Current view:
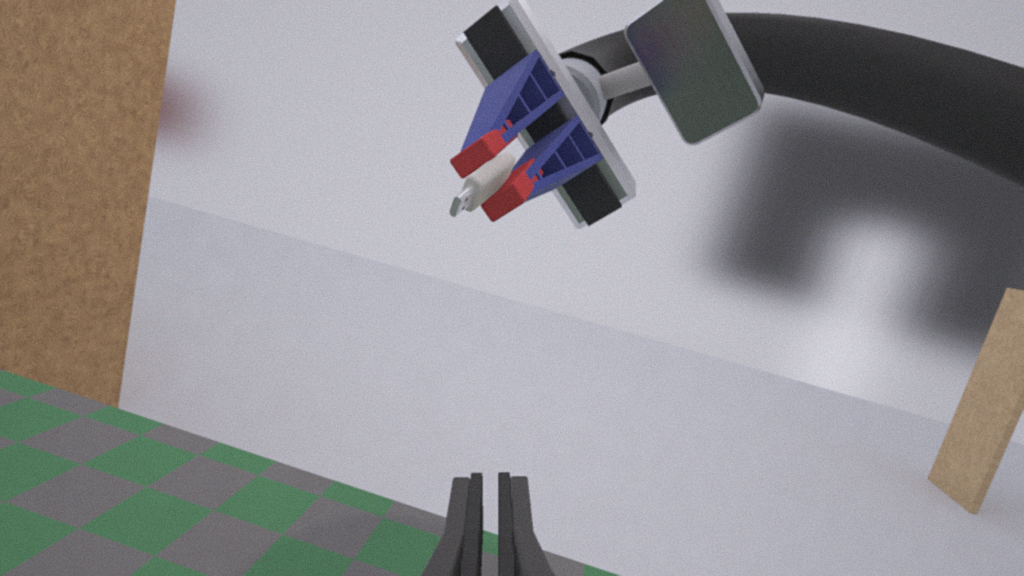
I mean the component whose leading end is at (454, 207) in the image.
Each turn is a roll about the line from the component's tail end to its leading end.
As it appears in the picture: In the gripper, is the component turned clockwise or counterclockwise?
Counterclockwise
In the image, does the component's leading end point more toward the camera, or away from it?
Toward
